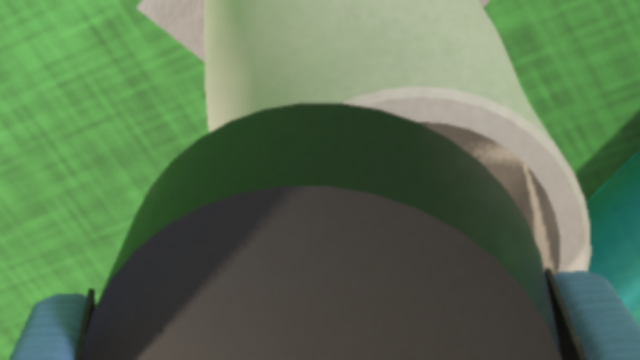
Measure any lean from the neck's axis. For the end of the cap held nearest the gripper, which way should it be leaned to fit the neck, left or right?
right
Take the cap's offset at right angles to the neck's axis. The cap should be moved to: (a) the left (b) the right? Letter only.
b
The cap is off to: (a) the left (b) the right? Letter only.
a
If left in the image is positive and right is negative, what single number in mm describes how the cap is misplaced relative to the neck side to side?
+9.2 mm
